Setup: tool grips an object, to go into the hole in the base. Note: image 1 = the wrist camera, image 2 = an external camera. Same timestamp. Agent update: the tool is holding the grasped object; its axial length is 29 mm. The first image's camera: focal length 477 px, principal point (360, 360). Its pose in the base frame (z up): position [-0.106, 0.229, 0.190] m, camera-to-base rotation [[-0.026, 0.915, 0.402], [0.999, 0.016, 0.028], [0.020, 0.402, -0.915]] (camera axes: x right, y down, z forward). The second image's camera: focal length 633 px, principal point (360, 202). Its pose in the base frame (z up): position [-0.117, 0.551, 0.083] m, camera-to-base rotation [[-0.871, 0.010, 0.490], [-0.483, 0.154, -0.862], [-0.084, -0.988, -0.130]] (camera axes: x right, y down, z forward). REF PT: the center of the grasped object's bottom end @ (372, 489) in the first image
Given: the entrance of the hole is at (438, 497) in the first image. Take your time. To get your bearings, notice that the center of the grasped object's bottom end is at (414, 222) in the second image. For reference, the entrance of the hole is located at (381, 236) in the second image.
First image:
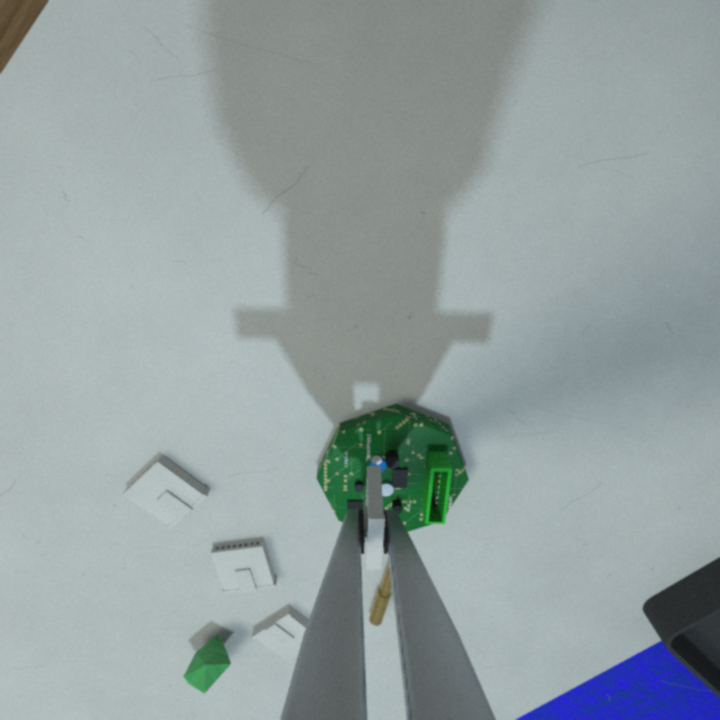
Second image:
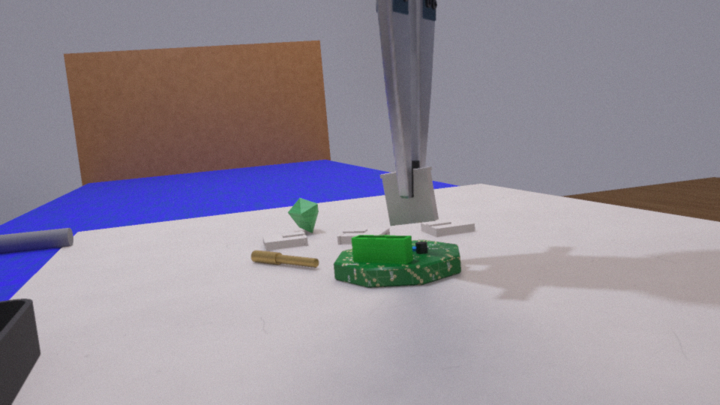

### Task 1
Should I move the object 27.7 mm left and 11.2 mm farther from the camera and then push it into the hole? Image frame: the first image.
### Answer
Not yet. That move goes the wrong way. Swing the object's rear end 6 degrees closer to the camera, pivoting on its leading end. Shift the object 27.7 mm right and 11.2 mm farther from the camera. Then slide it straight in.
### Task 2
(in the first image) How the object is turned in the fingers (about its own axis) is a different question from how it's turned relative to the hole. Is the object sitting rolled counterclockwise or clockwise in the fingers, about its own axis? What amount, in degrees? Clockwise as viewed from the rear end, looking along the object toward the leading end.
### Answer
0 degrees
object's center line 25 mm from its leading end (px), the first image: (374, 536)
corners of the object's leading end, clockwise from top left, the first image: (367, 465), (380, 465), (377, 511), (365, 511)
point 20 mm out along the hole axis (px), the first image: (446, 530)
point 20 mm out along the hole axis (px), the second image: (377, 198)
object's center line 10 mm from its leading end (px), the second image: (411, 204)
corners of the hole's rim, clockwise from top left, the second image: (354, 237), (360, 235), (408, 236), (403, 238)
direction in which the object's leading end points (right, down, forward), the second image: [0.17, 0.98, 0.07]
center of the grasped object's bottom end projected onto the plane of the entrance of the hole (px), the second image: (414, 226)
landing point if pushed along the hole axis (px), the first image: (372, 486)
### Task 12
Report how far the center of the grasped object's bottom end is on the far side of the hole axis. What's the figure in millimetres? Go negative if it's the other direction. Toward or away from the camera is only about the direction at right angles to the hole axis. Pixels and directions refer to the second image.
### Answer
23.8
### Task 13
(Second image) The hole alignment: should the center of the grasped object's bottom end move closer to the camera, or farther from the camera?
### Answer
closer
